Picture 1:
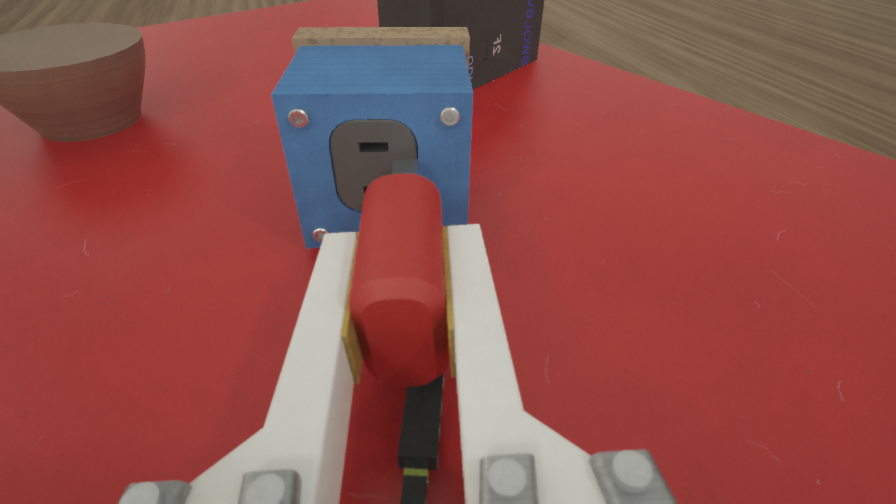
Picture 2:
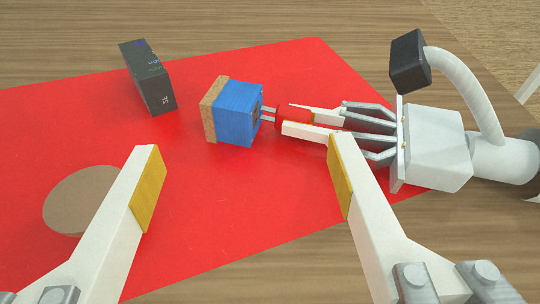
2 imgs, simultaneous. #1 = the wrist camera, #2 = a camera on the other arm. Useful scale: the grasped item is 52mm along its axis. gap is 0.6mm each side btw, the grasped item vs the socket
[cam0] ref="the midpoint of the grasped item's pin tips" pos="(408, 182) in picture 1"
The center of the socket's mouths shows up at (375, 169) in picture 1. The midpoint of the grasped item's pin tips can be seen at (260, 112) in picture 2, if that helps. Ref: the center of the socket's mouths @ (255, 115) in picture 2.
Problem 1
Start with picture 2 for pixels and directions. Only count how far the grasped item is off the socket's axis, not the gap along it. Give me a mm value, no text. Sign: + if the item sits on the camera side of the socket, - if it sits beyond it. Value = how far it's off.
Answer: -8
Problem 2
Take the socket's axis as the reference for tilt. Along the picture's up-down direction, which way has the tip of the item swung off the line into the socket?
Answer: Upward
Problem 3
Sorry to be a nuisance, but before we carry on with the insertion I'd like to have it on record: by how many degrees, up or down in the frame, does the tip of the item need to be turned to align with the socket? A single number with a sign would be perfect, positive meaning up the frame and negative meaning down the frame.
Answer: -2.8°
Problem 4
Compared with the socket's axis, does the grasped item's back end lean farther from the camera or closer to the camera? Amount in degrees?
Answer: 1.8° farther
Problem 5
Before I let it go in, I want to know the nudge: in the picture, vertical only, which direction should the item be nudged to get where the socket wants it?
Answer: Down
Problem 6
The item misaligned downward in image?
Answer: No
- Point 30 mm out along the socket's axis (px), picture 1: (366, 240)
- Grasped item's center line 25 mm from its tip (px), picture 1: (405, 247)
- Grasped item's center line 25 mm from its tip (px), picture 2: (283, 117)
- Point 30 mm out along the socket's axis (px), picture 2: (284, 120)
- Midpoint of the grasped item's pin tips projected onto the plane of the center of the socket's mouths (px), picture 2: (258, 111)
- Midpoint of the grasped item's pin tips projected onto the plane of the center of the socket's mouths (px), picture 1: (408, 177)
